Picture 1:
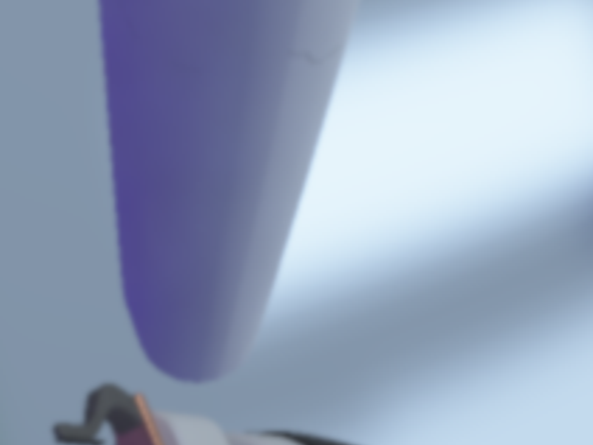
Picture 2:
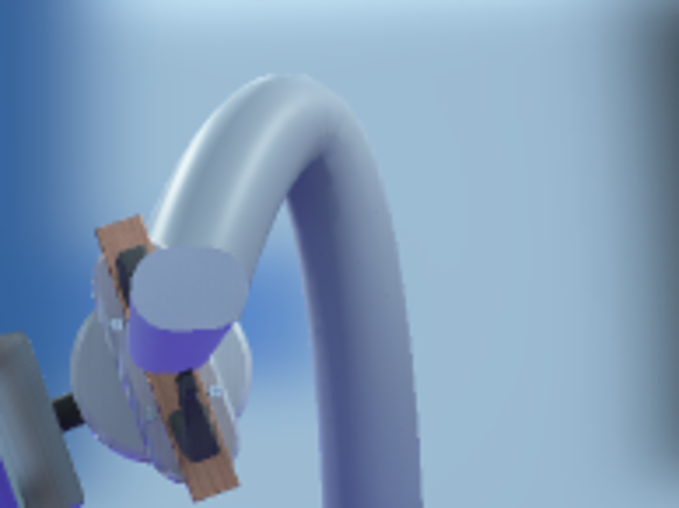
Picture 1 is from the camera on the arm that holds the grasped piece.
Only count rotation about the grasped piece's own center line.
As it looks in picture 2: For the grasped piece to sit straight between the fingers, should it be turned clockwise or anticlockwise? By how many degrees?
18 degrees anticlockwise

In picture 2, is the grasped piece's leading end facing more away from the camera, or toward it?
toward
